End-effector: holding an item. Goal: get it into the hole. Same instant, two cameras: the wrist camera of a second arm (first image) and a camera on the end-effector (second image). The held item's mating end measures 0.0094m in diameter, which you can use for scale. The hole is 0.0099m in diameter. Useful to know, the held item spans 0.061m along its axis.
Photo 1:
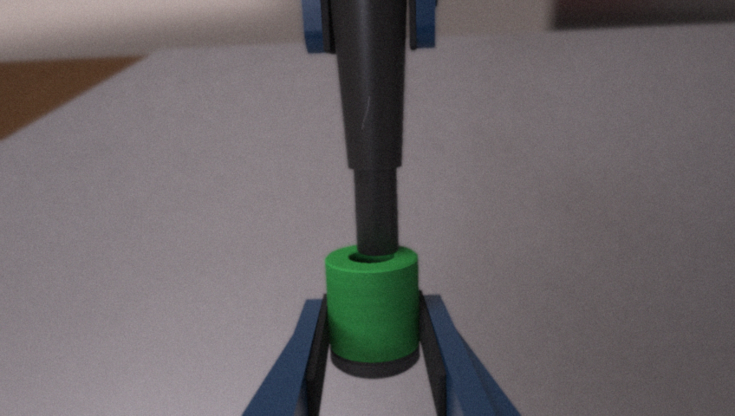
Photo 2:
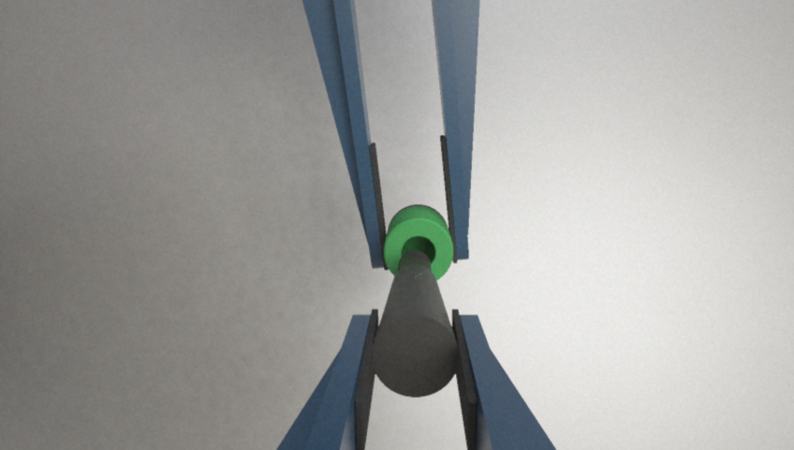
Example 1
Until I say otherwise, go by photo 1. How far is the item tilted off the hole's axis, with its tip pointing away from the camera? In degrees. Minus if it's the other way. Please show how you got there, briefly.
If it were straight, the item would be seen about 73° from end-on
It's seen about 73° from end-on
Its tail end leans 73 - 73 = 0°
Answer: 0
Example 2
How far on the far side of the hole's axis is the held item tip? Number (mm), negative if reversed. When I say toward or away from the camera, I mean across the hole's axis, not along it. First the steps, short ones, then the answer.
Photo 1: tip at (377, 250), hole at (371, 255)
Photo 2: tip at (414, 265), hole at (418, 252)
Let g be the gap along the axis, d the offset away from photo 1's camera, and s the offset to the right in photo 1
s ≈ 1.5 mm
In photo 1 it looks 1.2 mm out along the axis: 0.95 g + 0.3 d = 1.2
In photo 2 it looks 3.6 mm out along the axis: 0.26 g + 0.96 d + 0.06 s = 3.6
Solving: g = 0.1 mm, d = 3.6 mm
Answer: 3.6
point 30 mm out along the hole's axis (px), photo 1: (365, 115)
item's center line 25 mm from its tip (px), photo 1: (373, 137)
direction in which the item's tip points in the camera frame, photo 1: [0.04, 0.98, 0.21]
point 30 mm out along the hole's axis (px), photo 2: (419, 285)
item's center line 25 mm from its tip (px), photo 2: (414, 294)
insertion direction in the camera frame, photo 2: [0.03, -0.21, 0.98]
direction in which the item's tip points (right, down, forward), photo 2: [0.03, -0.21, 0.98]
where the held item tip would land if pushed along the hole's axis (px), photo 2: (414, 265)
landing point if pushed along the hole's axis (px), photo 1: (378, 250)
